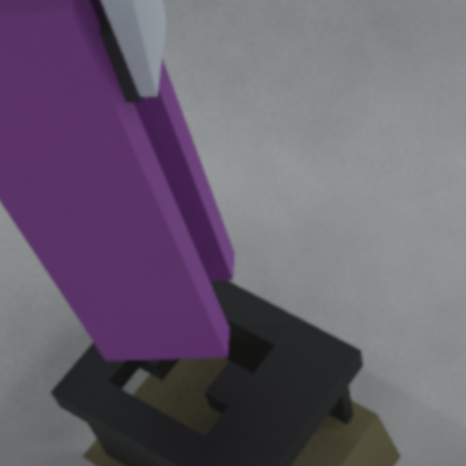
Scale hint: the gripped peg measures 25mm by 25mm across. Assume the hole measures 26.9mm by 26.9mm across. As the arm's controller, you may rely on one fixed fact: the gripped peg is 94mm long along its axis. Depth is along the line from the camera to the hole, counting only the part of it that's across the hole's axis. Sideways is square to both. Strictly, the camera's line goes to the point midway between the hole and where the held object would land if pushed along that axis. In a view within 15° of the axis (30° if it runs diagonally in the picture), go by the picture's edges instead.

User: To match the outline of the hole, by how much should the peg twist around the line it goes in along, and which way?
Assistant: Clockwise, 32°.
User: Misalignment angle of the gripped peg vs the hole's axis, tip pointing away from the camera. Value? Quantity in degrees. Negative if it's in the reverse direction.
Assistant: 1
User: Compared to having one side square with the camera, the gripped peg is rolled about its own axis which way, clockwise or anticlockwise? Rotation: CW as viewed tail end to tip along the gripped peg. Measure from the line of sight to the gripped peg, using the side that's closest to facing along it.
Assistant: Clockwise
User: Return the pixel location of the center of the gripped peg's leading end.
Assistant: (171, 306)
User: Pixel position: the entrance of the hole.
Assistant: (192, 363)
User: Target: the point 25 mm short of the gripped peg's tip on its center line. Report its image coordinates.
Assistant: (137, 238)
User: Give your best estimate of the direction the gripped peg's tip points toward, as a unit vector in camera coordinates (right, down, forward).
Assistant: [0.05, 0.42, 0.91]
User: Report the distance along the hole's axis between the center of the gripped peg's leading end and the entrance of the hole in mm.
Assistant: 23 mm
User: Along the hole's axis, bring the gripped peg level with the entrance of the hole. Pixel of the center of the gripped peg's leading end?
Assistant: (193, 361)
